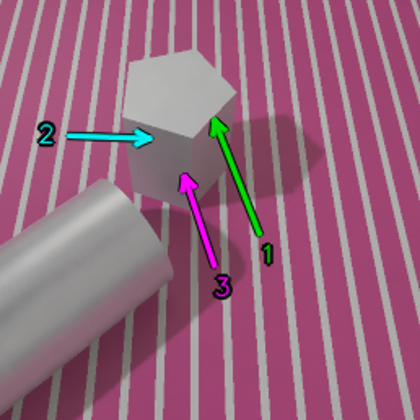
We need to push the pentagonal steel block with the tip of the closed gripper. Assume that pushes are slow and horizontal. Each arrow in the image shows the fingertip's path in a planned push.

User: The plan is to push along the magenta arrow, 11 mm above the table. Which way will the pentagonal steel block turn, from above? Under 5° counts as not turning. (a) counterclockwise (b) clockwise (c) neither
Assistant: c
